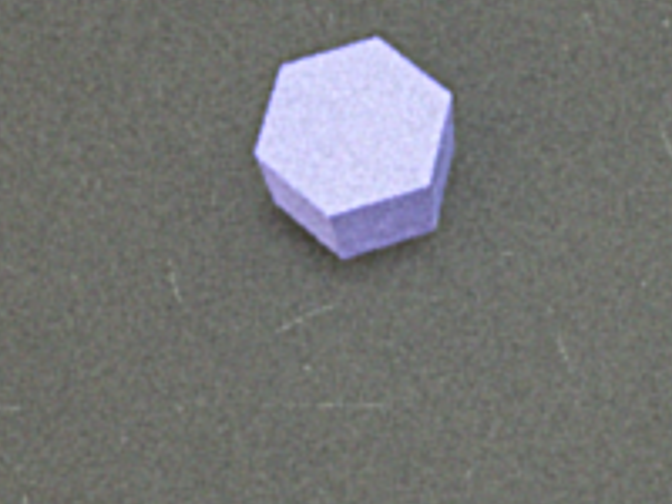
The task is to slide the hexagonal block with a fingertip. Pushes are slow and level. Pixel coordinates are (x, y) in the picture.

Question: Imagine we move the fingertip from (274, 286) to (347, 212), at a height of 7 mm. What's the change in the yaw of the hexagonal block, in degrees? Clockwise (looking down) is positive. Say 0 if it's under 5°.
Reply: -11
